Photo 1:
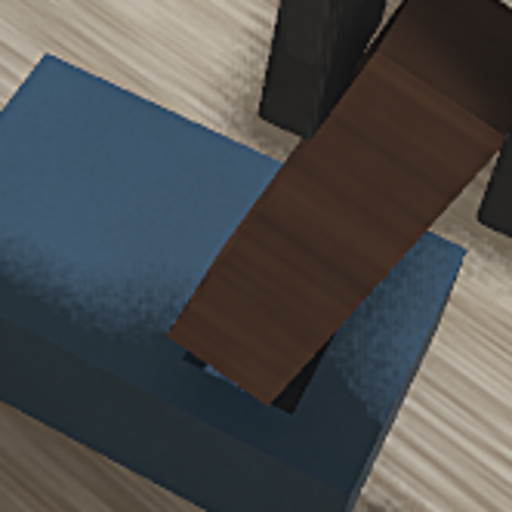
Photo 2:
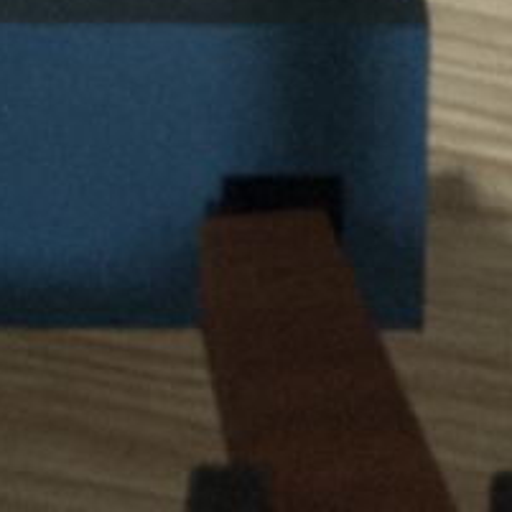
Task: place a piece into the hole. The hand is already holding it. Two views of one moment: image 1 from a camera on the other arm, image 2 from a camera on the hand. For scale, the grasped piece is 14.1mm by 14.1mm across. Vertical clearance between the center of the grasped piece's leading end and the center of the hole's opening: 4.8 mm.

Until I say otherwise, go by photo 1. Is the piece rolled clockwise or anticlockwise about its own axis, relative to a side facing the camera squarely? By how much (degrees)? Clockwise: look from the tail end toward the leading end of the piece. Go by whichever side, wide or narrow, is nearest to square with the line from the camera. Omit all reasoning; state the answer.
Anticlockwise, 6.9 degrees
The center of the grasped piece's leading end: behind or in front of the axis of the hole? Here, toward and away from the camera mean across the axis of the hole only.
In front
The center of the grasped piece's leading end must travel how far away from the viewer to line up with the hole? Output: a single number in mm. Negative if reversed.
1.8
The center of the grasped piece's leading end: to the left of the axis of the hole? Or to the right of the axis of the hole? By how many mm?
Left, 2.6 mm
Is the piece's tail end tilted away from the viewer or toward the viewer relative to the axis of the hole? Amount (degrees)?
Toward, 3.2 degrees
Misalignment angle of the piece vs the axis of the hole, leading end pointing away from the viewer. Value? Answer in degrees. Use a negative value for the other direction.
3.2
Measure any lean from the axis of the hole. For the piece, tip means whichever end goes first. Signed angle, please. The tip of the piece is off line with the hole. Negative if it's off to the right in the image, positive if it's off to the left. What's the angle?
13.5°
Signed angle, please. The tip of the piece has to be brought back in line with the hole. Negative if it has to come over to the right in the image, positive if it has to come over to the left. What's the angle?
-13.5°
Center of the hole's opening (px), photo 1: (262, 340)
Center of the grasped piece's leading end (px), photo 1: (243, 325)
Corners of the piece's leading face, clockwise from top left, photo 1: (220, 249), (318, 316), (267, 406), (166, 335)
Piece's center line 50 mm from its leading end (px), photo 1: (417, 110)
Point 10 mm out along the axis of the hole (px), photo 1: (273, 294)
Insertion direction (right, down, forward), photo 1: [-0.08, 0.71, 0.70]
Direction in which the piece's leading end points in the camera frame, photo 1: [-0.29, 0.60, 0.75]
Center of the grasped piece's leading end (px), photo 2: (261, 269)
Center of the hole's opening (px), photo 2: (281, 230)
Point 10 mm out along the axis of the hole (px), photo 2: (276, 275)
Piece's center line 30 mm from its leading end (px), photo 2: (313, 434)
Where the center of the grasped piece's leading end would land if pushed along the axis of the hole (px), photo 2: (264, 248)
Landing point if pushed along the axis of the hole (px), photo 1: (238, 347)
